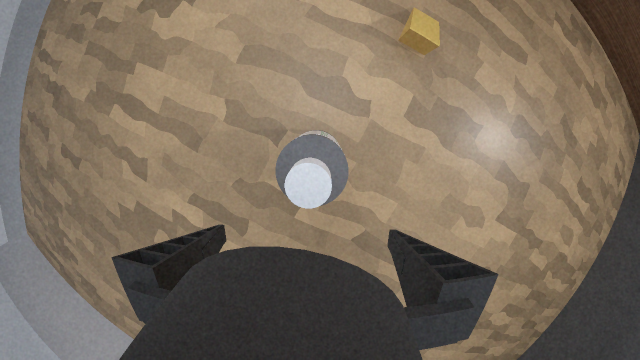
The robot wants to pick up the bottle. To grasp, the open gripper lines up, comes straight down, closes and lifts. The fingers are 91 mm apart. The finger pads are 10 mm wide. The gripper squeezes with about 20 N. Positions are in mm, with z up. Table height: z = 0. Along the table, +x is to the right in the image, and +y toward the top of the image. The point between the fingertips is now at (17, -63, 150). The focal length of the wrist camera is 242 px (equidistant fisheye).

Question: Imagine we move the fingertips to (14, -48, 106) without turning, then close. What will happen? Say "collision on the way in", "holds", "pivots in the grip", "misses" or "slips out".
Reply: holds

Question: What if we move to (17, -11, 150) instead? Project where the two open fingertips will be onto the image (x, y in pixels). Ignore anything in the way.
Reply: (215, 139) and (396, 141)

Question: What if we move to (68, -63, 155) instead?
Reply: (315, 241) and (471, 236)

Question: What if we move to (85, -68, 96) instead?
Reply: (341, 208) and (450, 208)

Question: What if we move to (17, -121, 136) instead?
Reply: (246, 294) and (373, 298)

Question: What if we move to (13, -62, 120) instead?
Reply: (236, 211) and (371, 214)

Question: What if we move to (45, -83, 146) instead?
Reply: (277, 261) and (425, 260)

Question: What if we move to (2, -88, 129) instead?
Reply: (223, 250) and (355, 256)

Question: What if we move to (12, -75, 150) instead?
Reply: (221, 250) and (377, 256)
